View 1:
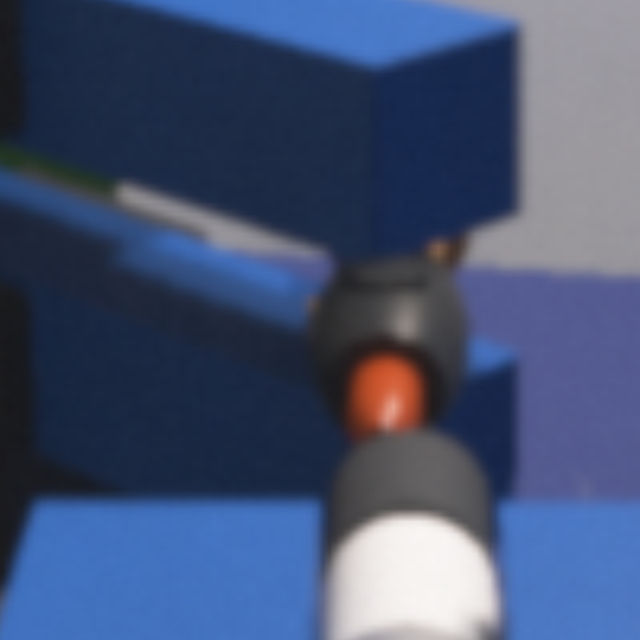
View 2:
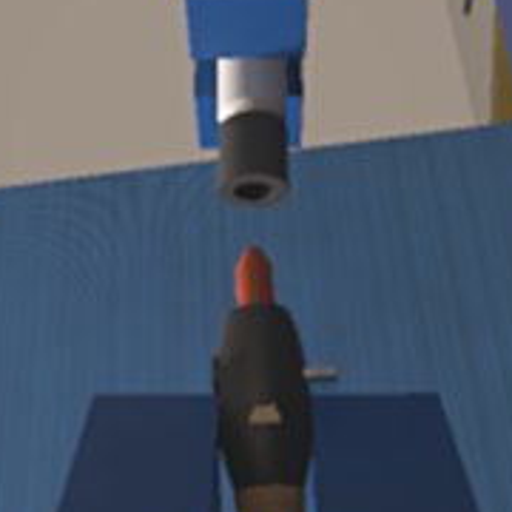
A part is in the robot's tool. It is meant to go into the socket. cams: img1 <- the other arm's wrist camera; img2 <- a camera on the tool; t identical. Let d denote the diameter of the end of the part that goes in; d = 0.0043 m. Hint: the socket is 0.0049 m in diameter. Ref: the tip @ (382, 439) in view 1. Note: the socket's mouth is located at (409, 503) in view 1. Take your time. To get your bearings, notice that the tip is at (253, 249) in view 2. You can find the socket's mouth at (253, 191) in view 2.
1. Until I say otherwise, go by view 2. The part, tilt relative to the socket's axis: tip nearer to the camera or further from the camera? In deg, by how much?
Nearer, 0.8°
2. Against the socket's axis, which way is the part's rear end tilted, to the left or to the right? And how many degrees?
Right, 3.0°
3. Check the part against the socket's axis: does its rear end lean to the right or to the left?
Right
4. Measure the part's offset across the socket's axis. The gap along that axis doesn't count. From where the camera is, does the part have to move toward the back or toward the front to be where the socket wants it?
back
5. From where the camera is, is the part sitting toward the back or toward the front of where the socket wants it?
front
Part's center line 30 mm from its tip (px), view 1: (393, 284)
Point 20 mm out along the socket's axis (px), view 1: (409, 365)
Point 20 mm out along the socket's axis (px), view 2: (255, 345)
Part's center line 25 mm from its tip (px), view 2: (267, 460)
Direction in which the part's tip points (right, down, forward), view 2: [-0.04, -0.87, 0.50]
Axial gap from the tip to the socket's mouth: 8.6 mm
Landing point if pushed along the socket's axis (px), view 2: (253, 185)
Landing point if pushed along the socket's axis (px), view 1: (381, 502)
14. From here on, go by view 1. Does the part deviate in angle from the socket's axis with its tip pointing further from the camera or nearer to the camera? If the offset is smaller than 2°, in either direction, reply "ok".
Nearer
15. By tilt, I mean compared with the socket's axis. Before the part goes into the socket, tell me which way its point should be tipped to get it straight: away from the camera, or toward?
Away
